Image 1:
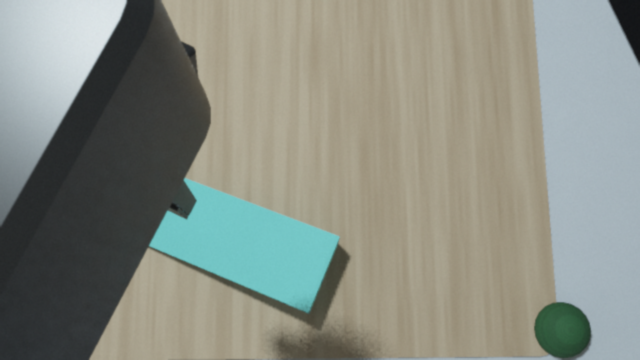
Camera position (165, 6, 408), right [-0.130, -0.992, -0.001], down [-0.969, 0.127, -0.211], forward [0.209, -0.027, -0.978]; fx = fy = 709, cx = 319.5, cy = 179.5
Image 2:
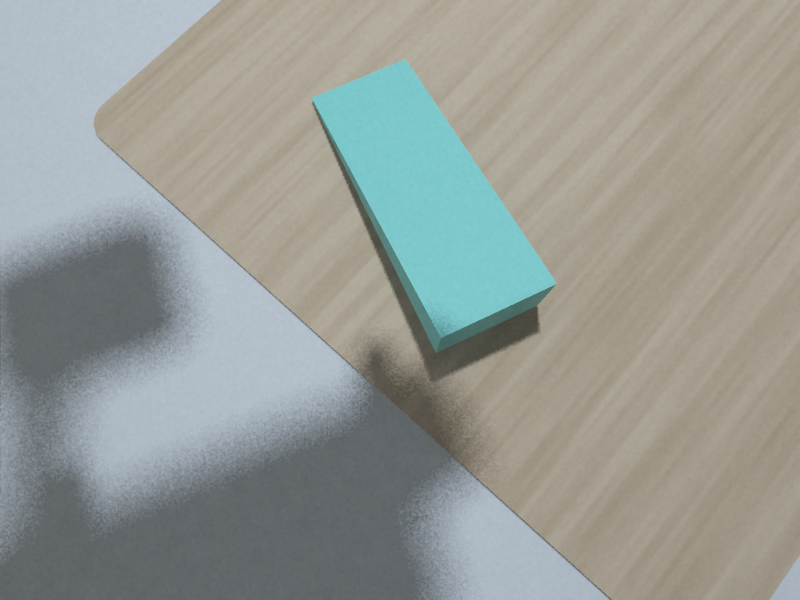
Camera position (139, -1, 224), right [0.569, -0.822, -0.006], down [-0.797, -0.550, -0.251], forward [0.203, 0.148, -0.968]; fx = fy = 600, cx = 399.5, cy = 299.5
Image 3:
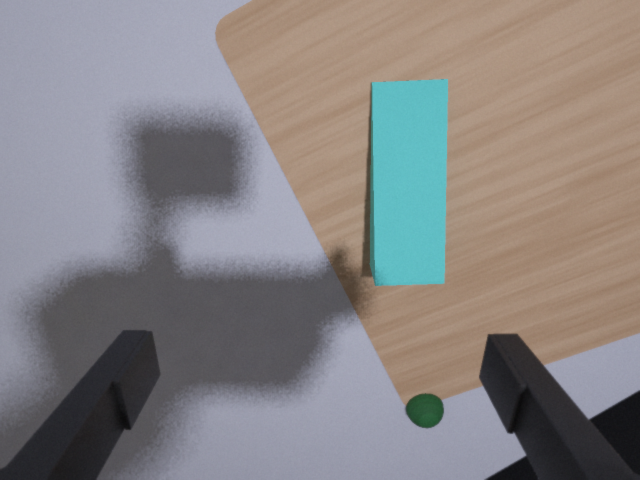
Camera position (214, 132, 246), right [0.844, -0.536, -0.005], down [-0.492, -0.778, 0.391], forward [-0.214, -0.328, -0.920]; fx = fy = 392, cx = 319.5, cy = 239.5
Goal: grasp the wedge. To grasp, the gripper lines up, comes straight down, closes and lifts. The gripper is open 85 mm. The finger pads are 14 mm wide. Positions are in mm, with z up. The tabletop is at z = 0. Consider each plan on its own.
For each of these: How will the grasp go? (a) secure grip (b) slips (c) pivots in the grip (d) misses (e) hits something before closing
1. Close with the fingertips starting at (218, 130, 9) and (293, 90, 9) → d
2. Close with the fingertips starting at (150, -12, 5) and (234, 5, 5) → b
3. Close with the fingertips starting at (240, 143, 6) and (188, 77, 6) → d
